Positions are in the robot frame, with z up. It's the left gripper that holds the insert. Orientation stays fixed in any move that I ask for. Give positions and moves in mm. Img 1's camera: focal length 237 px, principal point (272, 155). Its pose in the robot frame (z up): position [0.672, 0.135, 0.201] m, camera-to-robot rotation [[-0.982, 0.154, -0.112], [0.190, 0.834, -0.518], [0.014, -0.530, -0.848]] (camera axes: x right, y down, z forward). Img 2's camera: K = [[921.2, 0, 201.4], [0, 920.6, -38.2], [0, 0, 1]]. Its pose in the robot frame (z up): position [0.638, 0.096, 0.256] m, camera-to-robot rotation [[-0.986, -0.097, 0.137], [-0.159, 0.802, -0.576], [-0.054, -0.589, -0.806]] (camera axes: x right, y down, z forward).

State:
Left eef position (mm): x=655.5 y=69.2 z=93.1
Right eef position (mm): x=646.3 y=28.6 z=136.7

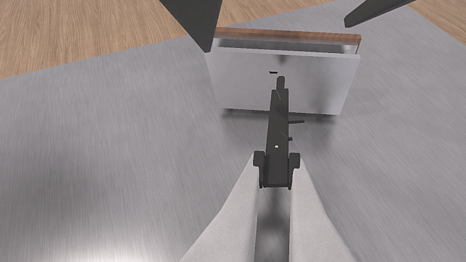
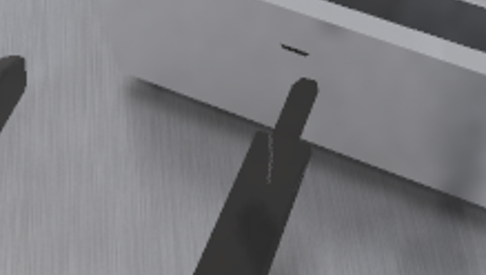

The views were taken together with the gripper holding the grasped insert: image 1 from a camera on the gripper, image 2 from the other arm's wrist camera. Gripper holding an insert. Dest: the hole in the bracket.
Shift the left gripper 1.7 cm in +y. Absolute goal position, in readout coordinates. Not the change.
x=655.5 y=86.2 z=93.1

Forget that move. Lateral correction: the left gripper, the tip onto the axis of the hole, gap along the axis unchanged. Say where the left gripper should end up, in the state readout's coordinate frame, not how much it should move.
x=661.0 y=67.8 z=90.4
